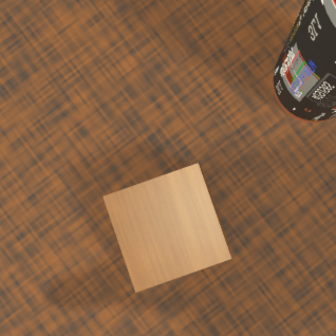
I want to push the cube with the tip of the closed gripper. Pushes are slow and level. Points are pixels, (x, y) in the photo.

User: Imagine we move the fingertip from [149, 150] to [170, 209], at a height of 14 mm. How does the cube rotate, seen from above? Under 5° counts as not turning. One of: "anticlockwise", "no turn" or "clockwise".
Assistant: no turn
